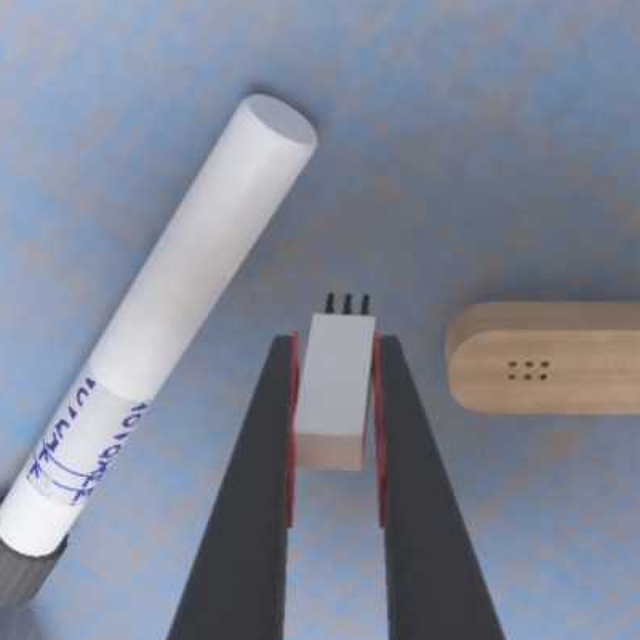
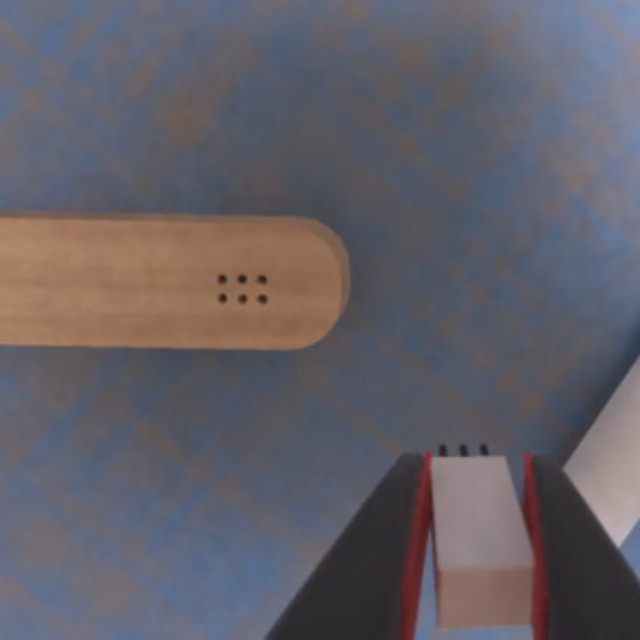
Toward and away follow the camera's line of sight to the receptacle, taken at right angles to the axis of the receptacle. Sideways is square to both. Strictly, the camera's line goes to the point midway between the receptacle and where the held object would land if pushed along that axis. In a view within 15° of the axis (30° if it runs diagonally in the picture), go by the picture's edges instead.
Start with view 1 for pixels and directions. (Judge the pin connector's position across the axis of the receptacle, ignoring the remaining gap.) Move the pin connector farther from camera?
Yes

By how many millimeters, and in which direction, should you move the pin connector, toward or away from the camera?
22.9 mm away from the camera

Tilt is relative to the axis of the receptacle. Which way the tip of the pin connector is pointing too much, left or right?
It points too much to the right.

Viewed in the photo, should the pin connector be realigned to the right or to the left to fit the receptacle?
Right

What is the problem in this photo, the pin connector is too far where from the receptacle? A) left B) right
A

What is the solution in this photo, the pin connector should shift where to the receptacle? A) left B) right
B
